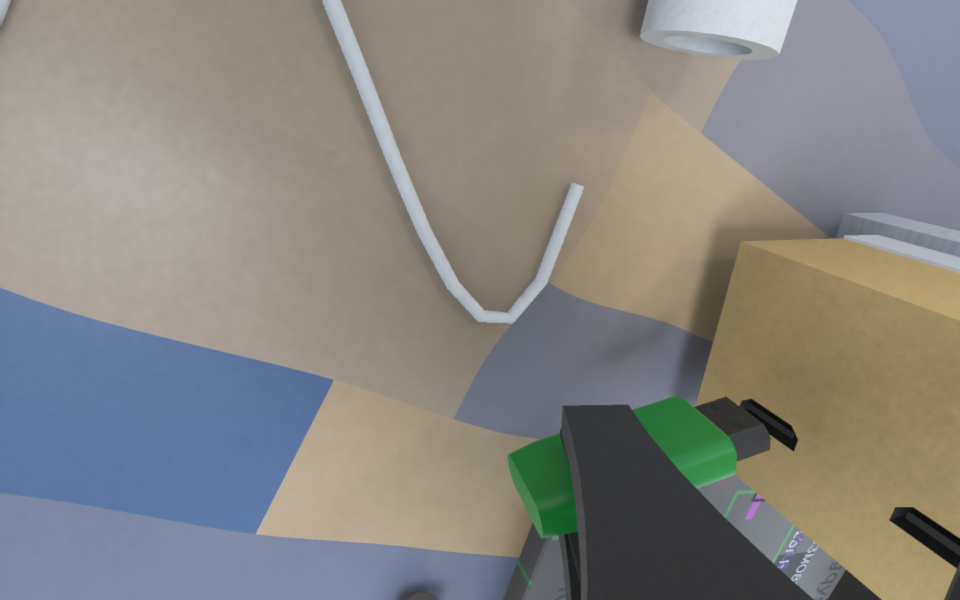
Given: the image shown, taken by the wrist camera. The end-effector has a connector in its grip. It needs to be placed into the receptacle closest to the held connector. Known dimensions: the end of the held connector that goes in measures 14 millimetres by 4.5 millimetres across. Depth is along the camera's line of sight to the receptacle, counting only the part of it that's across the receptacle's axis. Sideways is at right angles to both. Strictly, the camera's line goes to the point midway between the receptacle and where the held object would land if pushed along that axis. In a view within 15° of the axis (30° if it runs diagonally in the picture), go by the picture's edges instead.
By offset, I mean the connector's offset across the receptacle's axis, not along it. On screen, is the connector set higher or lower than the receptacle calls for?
higher
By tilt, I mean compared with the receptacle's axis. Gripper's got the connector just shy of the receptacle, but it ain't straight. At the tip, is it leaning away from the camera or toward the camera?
Toward
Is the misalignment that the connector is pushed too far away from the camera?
No
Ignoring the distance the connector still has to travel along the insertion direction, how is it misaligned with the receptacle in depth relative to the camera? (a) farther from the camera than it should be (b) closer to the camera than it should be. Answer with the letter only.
b
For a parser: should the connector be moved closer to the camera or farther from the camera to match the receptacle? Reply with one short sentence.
It should be moved farther from the camera.
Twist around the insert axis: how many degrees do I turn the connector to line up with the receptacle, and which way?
2.8°, clockwise
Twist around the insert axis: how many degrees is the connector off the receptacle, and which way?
2.8°, counterclockwise
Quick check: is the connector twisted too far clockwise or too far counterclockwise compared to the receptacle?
counterclockwise
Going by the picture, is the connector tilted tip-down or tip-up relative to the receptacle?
tip-up
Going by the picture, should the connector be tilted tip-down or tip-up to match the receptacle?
tip-down
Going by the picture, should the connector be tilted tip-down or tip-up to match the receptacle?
tip-down
